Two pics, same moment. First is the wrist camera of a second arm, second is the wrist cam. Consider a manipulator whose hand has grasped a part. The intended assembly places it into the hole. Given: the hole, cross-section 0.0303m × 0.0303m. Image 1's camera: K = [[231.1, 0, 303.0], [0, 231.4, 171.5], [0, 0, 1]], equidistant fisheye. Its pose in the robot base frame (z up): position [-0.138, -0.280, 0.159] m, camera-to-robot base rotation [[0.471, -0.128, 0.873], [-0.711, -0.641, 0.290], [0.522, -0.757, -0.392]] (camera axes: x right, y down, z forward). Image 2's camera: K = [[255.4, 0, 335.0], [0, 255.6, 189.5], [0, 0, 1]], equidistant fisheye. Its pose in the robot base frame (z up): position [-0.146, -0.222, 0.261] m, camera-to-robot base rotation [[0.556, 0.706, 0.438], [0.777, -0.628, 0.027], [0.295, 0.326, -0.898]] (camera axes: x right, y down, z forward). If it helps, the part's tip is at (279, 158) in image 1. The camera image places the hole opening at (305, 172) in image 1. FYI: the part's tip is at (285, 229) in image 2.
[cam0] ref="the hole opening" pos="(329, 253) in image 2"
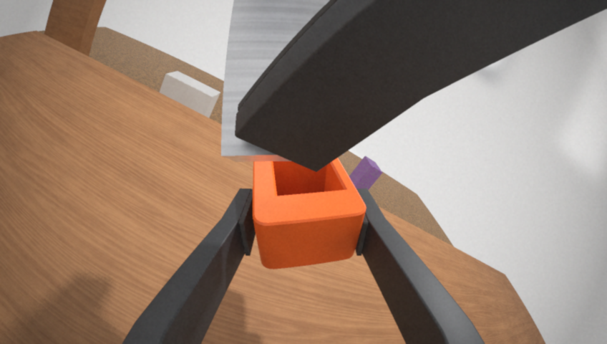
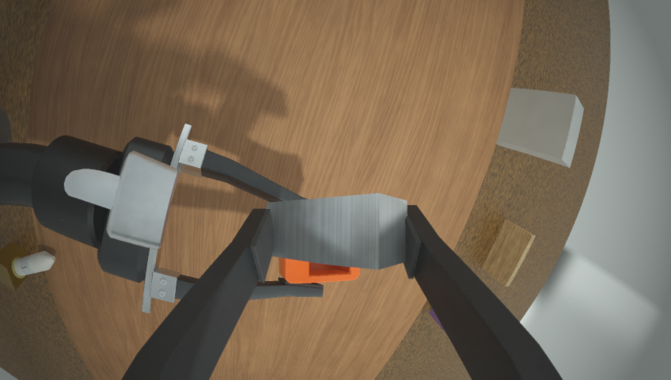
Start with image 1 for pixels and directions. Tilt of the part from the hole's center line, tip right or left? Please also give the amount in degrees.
1° right

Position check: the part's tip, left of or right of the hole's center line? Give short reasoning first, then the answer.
Tip at (279, 158), hole at (305, 172)
Gap along the axis ≈ 29.1 mm
Pushed straight in, it lands at (282, 230)
Its miss has a component of 22.2 px left
Scale that way ≈ 2.38 px/mm
Offset = 22.2 / 2.38 = 9.3 mm
Answer: Left

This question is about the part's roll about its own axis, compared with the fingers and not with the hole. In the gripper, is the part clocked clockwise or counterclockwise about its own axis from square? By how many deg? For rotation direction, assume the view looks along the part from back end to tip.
4° clockwise

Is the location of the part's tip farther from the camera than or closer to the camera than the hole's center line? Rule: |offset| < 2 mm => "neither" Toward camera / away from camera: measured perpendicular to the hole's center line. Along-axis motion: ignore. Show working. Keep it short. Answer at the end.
Image 1: tip at (279, 158), hole at (305, 172)
Image 2: tip at (285, 229), hole at (329, 253)
Let g be the gap along the axis, d the offset away from image 1's camera, and s the offset to the right in image 1
s ≈ -9.3 mm
In image 1 it looks 3.7 mm out along the axis: 0.84 g + 0.54 d + 0.03 s = 3.7
In image 2 it looks -26.2 mm out along the axis: 0.32 g + 0.95 d - 0.02 s = -26.2
Solving: g = 28.8 mm, d = -37.5 mm
Answer: Closer

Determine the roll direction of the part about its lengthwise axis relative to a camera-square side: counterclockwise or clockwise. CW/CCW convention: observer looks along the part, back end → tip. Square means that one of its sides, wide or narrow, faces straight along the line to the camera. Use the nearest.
Counterclockwise

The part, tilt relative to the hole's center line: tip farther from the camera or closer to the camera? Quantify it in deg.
33° closer

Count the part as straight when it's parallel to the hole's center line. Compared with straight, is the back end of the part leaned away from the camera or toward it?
Away from the camera
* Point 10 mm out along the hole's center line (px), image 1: (306, 154)
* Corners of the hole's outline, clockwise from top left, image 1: (272, 159), (327, 156), (344, 188), (277, 194)
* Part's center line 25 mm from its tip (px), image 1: (279, 75)
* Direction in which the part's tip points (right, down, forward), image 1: [0.02, 1.00, 0.00]
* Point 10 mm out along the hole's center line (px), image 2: (334, 253)
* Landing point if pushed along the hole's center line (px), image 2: (278, 231)

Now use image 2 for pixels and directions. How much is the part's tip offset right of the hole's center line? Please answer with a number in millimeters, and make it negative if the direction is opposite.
-36.3

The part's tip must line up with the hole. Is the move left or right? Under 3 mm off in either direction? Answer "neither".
Right
